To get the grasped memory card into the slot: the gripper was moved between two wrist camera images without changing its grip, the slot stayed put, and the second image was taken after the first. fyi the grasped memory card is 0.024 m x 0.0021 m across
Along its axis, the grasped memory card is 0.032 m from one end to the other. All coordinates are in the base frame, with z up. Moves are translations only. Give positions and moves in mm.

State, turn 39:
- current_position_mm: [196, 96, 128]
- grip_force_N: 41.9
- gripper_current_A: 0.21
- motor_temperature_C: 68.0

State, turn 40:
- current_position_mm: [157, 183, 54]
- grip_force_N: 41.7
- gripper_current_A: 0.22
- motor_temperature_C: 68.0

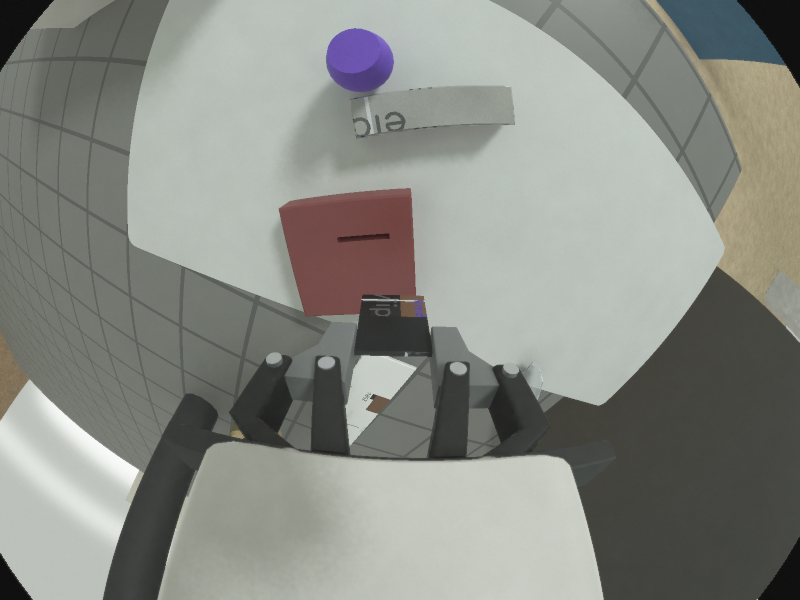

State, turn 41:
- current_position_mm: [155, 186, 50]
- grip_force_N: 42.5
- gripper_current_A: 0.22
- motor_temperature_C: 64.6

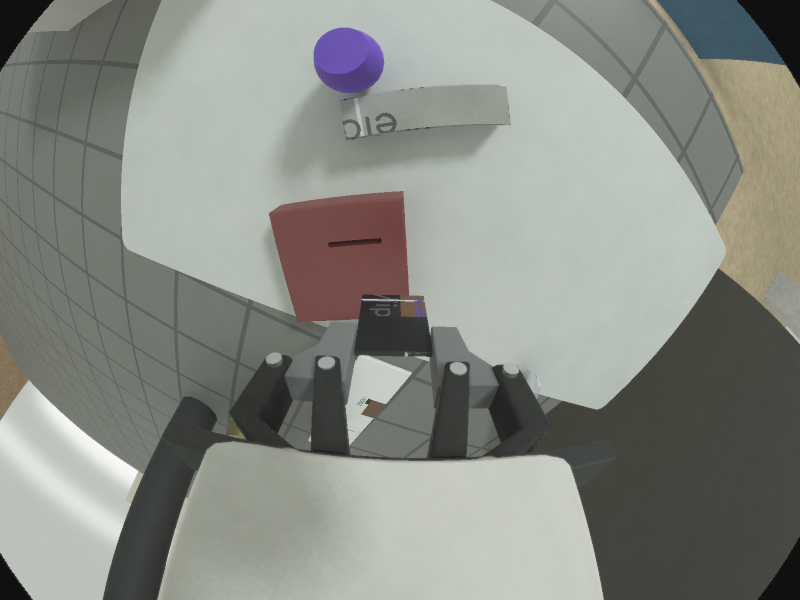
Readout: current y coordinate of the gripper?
186
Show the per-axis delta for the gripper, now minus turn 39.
[-41, 90, -78]
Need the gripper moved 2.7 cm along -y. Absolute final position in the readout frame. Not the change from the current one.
[155, 159, 50]
